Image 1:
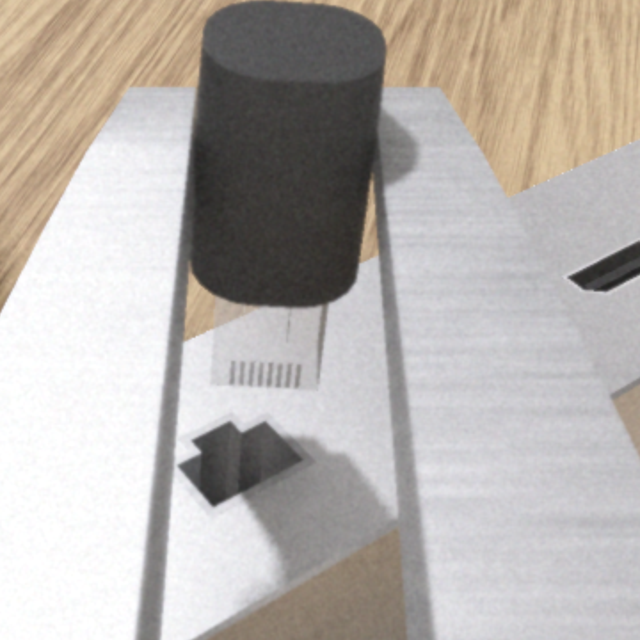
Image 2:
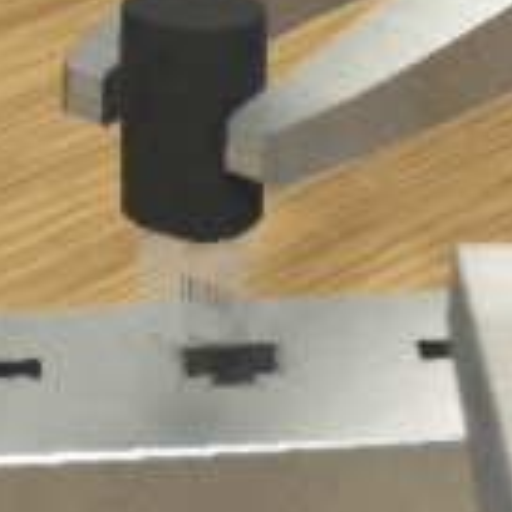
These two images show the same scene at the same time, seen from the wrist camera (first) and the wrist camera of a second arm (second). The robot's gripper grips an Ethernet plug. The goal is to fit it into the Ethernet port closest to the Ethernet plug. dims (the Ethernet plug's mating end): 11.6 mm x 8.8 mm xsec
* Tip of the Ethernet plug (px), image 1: [264, 367]
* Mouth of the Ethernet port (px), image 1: [240, 463]
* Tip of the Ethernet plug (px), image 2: [191, 320]
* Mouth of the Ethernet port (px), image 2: [230, 360]
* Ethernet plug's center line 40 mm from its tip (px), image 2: [193, 24]
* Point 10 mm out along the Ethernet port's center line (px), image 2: [231, 294]
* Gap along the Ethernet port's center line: 8.6 mm
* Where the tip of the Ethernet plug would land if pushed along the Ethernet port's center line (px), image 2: [192, 377]
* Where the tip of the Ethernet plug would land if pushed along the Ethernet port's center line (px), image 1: [259, 423]
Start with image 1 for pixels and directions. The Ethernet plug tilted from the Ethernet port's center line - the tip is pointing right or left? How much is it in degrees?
Left, 1 deg
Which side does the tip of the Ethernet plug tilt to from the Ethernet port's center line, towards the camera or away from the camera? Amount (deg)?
Away, 2 deg
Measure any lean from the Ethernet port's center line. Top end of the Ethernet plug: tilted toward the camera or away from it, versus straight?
Toward
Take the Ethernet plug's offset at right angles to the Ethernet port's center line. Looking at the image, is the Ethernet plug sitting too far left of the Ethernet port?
No
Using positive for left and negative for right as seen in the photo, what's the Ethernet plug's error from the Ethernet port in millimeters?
-1.8 mm
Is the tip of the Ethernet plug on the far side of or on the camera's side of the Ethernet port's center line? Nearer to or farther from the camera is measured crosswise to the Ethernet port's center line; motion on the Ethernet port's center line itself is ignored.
Far side
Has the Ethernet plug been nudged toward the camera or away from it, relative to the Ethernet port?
Away from it
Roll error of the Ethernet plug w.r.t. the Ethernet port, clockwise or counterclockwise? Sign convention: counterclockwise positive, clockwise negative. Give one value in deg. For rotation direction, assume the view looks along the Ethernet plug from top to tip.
-37
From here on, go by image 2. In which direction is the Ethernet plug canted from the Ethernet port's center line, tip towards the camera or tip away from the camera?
Towards
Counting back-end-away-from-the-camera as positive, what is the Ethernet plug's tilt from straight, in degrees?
2 degrees
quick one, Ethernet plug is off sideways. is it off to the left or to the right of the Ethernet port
to the left
